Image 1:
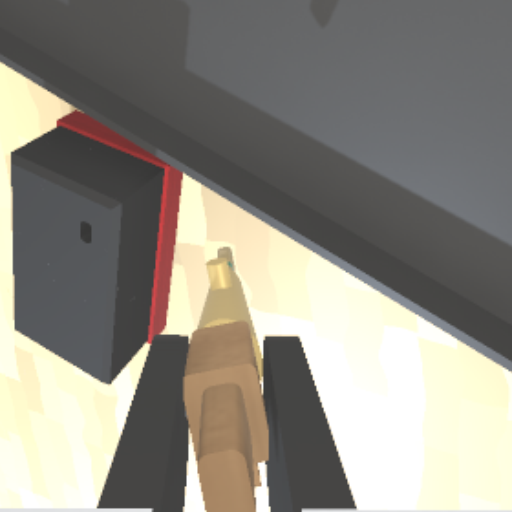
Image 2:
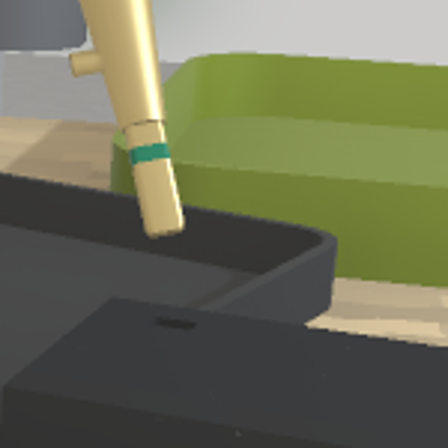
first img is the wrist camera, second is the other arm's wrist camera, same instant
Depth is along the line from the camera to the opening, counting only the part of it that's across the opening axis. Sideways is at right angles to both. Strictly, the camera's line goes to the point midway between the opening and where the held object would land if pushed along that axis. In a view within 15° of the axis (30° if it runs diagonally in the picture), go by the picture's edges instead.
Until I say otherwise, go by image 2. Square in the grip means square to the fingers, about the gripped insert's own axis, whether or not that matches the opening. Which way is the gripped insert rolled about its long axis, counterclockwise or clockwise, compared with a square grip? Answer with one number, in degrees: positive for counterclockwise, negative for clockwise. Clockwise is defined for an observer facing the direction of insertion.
11
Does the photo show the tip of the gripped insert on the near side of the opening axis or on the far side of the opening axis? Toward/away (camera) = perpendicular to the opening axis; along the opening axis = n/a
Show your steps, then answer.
Image 2: tip at (166, 233), opening at (171, 323)
Image 1: tip at (226, 259), opening at (85, 232)
Let g be the gap along the axis, d the offset away from image 2's camera, and s the offset to the right in image 2
s ≈ -1.6 mm
In image 2 it looks 13.4 mm out along the axis: 0.95 g + 0.3 d = 13.4
In image 1 it looks -19.6 mm out along the axis: 0.79 g - 0.49 d + 0.37 s = -19.6
Solving: g = 1.2 mm, d = 40.8 mm
Final answer: far side
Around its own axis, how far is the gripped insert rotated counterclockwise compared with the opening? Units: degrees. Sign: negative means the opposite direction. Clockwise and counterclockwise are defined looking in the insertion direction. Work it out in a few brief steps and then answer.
Across its tip, its midline runs from (150, 236) to (182, 230)
Matched to the opening, that would run from (151, 237) to (181, 228)
So it's rolled about 24° counterclockwise
Final answer: 24
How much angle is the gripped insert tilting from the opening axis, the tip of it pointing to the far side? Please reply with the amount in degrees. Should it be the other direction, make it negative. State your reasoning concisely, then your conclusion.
If it were straight, the gripped insert would be seen about 76° from end-on
It's seen about 105° from end-on
Its tail end leans 105 - 76 = 29° to the far side, so its tip points to the near side
Final answer: -29
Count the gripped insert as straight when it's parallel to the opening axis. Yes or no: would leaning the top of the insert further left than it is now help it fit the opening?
no
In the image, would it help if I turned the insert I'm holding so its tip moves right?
No
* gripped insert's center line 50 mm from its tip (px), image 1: (226, 374)
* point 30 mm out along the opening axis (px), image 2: (190, 84)
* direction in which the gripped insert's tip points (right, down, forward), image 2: [0.18, 0.97, -0.19]
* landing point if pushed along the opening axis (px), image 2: (165, 240)
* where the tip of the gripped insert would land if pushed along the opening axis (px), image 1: (228, 256)
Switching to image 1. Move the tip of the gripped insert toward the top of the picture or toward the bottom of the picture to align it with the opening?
up
